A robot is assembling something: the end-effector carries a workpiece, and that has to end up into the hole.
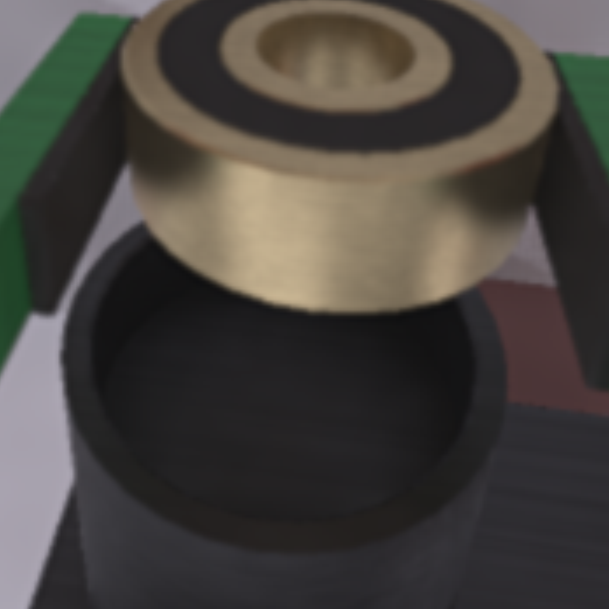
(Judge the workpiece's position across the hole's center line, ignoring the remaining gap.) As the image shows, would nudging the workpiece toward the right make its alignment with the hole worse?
Yes
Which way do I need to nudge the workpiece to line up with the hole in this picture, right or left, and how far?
Left, 3 mm
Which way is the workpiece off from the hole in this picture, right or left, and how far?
Right, 3 mm
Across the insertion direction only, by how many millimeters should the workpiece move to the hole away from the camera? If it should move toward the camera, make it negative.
-6 mm
